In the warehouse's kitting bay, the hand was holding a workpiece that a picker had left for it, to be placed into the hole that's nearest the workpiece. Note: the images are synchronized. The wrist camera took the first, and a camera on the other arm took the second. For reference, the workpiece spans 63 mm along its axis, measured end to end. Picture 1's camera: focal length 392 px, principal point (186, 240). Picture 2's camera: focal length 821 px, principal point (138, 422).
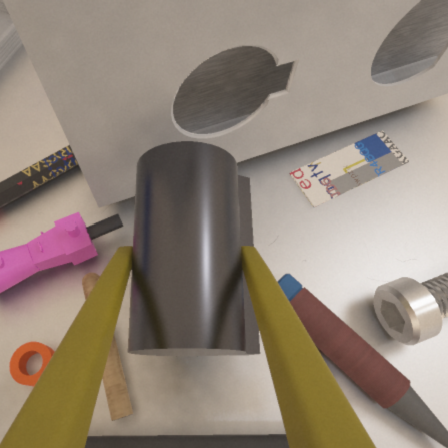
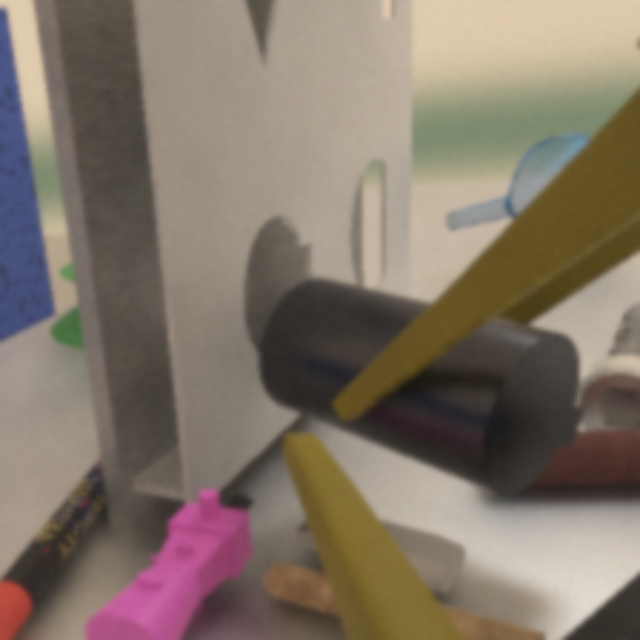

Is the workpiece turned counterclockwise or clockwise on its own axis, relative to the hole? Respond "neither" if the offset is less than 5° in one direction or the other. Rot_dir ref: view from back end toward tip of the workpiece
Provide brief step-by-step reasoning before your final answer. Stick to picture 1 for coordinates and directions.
Across its tip, its midline runs from (131, 156) to (236, 181)
Matched to the hole, that would run from (128, 170) to (245, 170)
So it's rolled about 25° clockwise
=> clockwise

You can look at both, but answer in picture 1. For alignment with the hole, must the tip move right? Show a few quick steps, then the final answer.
Tip at (186, 170), hole at (226, 97)
Gap along the axis ≈ 18.7 mm
Pushed straight in, it lands at (169, 130)
Its miss has a component of 65.8 px left
Scale that way ≈ 2.73 px/mm
Offset = 65.8 / 2.73 = 24.1 mm
=> yes

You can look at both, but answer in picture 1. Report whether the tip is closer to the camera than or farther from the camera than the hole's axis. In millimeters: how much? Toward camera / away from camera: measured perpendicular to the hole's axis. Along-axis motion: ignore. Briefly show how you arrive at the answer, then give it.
Picture 1: tip at (186, 170), hole at (226, 97)
Picture 2: tip at (307, 344), hole at (276, 288)
Let g be the gap along the axis, d the offset away from picture 1's camera, and s the offset to the right in picture 1
s ≈ -24.1 mm
In picture 1 it looks 14.0 mm out along the axis: 0.79 g + 0.61 d + 0.06 s = 14.0
In picture 2 it looks 14.4 mm across the axis (down is positive): 0.83 d - 0.56 s = 14.4
Solving: g = 18.7 mm, d = 1.1 mm
=> 1.1 mm farther

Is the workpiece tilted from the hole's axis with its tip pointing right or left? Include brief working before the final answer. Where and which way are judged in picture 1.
Tip at (186, 170)
50 mm back along its center line: (186, 309)
If it were straight, that would be at (243, 296)
The difference has a component of 55.5 px left
At about 3.13 px/mm, that's 55.5 / 3.13 = 17.7 mm
Its back end leans asin(17.7 / 50) = 21° that way, so its tip points right
=> right
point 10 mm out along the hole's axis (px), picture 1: (237, 117)
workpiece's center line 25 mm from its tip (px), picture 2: (384, 368)
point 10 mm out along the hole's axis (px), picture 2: (308, 289)
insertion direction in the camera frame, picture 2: [-0.83, -0.12, 0.54]
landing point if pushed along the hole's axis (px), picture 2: (244, 339)

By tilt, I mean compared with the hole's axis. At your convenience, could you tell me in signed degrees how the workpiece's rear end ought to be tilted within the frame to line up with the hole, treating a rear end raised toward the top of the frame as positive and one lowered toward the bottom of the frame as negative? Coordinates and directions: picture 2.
+10°

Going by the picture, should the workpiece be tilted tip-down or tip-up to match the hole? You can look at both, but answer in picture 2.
tip-down
